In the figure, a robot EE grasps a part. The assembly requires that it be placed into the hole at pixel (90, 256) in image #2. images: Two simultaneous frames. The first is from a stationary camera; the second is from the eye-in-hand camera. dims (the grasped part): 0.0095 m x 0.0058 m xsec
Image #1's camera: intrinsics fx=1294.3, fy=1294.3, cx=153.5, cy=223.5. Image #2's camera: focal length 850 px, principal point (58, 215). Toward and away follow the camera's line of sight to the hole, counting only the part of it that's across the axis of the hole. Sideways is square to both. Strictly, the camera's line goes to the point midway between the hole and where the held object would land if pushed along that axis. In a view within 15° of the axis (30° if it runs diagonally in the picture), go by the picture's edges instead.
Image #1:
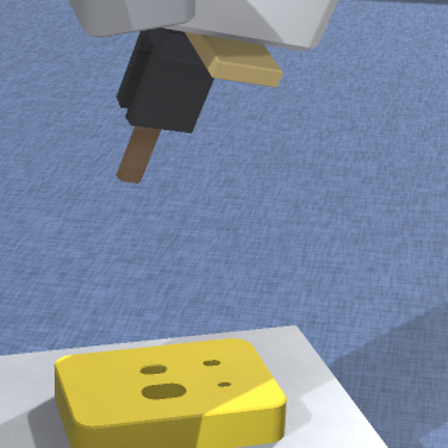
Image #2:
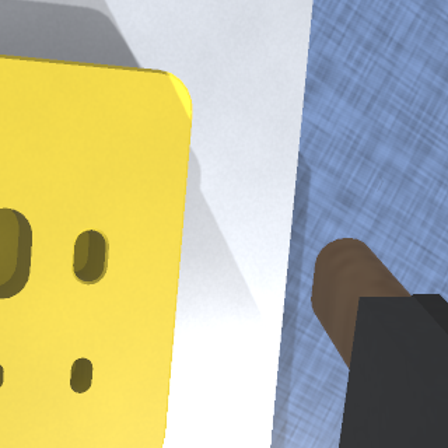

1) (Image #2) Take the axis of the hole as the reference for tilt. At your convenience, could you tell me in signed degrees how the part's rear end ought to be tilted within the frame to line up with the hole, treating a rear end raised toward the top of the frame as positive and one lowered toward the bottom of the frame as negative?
+19.1°
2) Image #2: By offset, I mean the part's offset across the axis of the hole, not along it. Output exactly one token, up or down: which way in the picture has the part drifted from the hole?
up
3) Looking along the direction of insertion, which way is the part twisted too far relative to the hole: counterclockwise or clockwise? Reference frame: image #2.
counterclockwise
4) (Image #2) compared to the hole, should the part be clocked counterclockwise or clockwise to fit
clockwise
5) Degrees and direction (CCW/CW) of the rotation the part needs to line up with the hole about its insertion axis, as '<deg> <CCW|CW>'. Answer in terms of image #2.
6.1 CW
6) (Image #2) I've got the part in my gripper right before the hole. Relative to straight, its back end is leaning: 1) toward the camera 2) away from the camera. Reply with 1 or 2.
1
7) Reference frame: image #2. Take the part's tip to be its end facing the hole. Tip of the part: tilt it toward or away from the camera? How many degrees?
Toward, 9.4°
